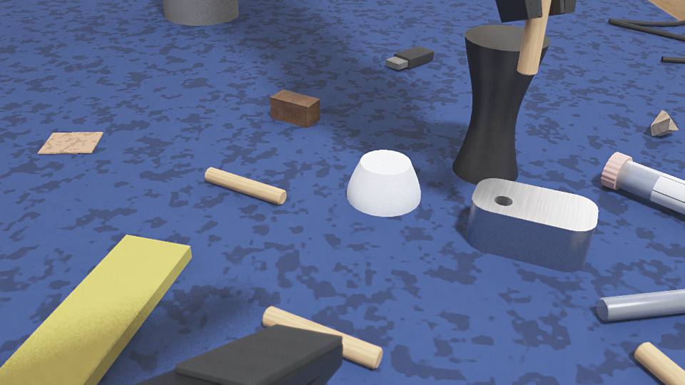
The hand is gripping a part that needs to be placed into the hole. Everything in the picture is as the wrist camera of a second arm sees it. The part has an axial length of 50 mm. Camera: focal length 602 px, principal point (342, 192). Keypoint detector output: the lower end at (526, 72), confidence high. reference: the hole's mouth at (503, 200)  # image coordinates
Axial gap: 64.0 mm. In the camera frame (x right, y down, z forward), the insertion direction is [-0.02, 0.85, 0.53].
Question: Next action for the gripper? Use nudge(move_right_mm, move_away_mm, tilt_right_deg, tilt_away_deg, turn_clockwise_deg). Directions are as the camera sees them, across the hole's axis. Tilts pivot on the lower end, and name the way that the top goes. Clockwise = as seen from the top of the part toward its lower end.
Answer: nudge(0.4, -0.5, 0, 0, 0)
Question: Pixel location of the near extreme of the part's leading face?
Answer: (526, 75)
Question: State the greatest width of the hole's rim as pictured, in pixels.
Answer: 19
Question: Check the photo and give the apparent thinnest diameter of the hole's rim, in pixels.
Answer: 10
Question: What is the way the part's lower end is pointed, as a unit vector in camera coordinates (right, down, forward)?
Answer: [-0.01, 0.85, 0.53]
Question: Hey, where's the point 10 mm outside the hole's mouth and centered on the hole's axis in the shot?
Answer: (506, 182)
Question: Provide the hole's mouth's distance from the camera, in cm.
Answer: 29.6 cm
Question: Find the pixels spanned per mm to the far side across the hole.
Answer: 1.1
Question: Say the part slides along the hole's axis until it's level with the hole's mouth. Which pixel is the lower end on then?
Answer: (502, 200)
